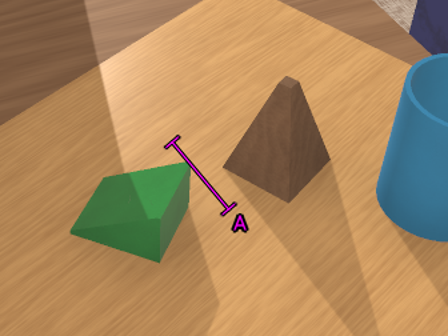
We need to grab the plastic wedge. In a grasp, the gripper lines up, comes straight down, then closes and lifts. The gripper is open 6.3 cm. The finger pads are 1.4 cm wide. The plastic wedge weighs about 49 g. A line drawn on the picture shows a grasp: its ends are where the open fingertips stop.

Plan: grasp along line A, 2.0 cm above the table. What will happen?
A finger catches its edge, and pushes it aside.
